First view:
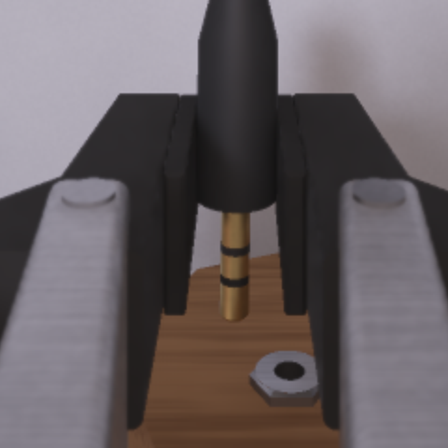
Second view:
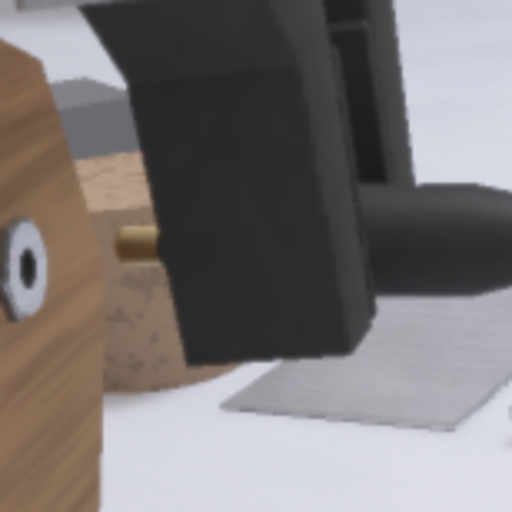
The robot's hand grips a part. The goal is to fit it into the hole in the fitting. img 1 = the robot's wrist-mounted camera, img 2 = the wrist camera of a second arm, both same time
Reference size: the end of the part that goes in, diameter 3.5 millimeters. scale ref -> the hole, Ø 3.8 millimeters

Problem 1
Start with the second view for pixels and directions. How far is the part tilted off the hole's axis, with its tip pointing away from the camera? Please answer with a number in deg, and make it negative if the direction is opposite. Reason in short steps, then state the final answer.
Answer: Tip at [119, 246]
30 mm back along its center line: [444, 240]
If it were straight, that would be at [445, 240]
The difference has a component of 1.0 px closer to the camera
At about 2.27 px/mm, that's 1.0 / 2.27 = 0.4 mm
Its back end leans asin(0.4 / 30) = 1° that way, so its tip points farther from the camera
Answer: 1
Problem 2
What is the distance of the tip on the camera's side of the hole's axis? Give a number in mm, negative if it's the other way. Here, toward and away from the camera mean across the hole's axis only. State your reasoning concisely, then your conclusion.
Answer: The second view: tip at [119, 246], hole at [27, 268]
The first view: tip at [234, 316], hole at [289, 371]
Let g be the gap along the axis, d the offset away from the second view's camera, and s the offset downward in the second view
s ≈ -1.8 mm
In the second view it looks 8.3 mm out along the axis: 0.92 g + 0.4 d = 8.3
In the first view it looks -6.6 mm across the axis (right is positive): -0.98 d + 0.21 s = -6.6
Solving: g = 6.3 mm, d = 6.3 mm
Answer: -6.3
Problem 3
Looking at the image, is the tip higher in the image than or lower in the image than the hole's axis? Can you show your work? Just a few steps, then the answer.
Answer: Tip at [119, 246], hole at [27, 268]
Gap along the axis ≈ 6.3 mm
Pushed straight in, it lands at [55, 247]
Its miss has a component of 20.6 px up in the image
Scale that way ≈ 11.18 px/mm
Offset = 20.6 / 11.18 = 1.8 mm
Answer: higher
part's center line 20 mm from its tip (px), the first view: [236, 145]
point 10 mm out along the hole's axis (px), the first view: [289, 284]
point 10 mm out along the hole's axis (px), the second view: [134, 267]
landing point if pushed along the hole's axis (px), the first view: [234, 371]
